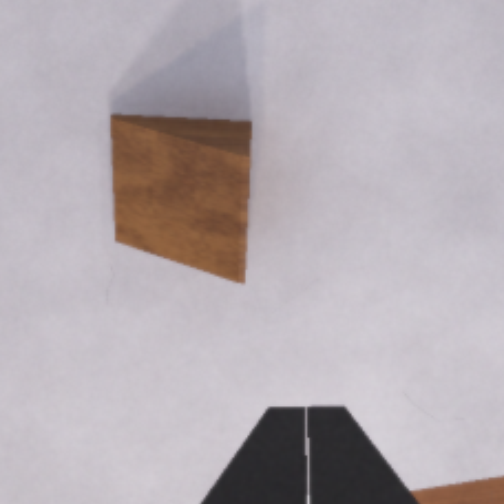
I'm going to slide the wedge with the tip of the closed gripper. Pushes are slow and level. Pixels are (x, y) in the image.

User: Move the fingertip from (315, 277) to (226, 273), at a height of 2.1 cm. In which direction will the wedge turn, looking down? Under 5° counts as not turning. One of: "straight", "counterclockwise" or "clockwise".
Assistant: clockwise
